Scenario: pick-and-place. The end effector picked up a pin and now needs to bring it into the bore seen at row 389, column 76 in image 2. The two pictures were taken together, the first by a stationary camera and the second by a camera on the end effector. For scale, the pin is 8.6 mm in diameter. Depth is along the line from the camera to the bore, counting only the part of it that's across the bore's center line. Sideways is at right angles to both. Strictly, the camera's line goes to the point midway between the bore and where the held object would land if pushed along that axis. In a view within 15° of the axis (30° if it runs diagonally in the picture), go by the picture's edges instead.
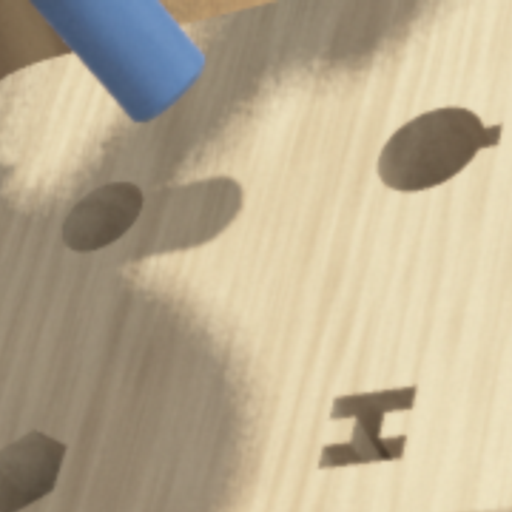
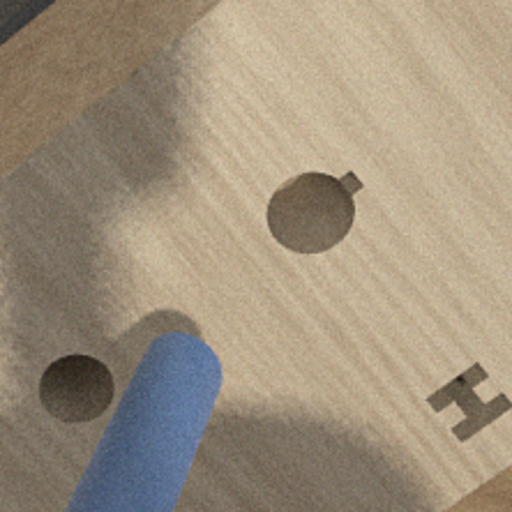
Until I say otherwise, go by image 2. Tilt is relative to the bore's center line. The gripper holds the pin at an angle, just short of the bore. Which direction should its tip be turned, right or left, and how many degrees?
Left, 23 degrees
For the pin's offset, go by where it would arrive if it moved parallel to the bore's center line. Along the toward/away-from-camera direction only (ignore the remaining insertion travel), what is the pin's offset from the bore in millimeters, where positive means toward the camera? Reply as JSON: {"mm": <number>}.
{"mm": 6.3}
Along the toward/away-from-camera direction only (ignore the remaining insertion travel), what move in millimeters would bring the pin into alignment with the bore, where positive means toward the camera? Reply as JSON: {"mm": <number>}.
{"mm": -6.3}
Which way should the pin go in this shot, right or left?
It should go left.
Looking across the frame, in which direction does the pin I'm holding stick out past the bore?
To the right.
